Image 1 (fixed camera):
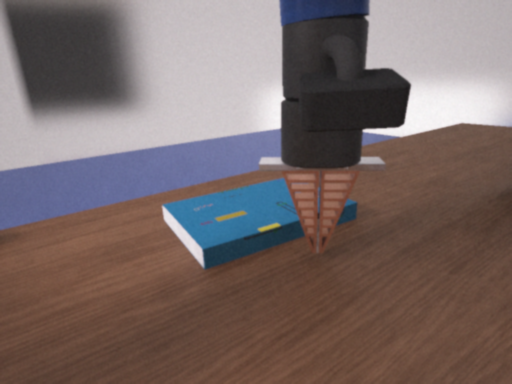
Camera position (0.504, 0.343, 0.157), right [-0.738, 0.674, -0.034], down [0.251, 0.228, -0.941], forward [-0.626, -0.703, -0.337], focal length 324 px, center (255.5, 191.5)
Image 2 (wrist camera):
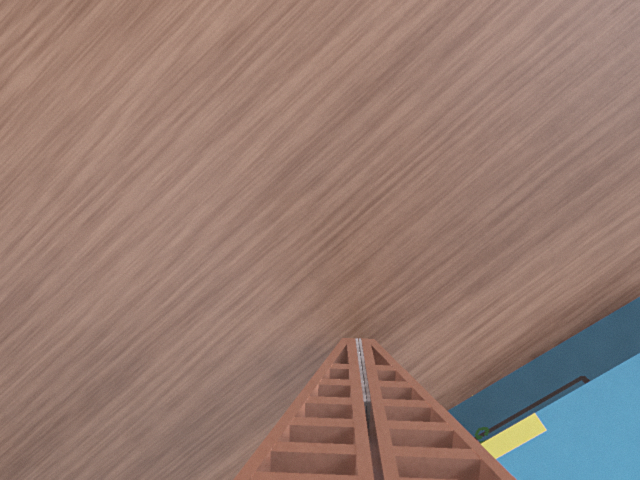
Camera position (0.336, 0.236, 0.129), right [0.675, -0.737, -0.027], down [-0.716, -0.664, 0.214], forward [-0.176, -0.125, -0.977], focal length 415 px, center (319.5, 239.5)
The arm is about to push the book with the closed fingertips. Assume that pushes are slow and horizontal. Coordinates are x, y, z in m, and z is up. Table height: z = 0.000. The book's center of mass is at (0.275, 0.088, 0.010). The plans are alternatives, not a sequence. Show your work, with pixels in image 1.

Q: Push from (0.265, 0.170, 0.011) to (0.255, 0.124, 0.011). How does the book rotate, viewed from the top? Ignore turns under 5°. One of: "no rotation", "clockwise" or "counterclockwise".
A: Center of mass: (258, 211)
Path: (322, 229) to (293, 214)
Looking along the push, its line passes 0.026 m right of the center of mass.
Pushing on the right turns it counterclockwise.
Answer: counterclockwise

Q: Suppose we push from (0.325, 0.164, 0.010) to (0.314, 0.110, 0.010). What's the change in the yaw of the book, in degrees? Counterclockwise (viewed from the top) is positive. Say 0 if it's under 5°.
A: Center of mass: (258, 211)
Path: (274, 251) to (244, 229)
Looking along the push, its line passes 0.034 m left of the center of mass.
Pushing on the left turns it clockwise.
Answer: -15

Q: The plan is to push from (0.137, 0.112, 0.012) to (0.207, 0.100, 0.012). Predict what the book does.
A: Center of mass: (258, 211)
Path: (344, 186) to (304, 197)
The line of the push goes through the center of mass.
That leaves almost no lever to turn it.
Answer: It slides along with almost no turn.
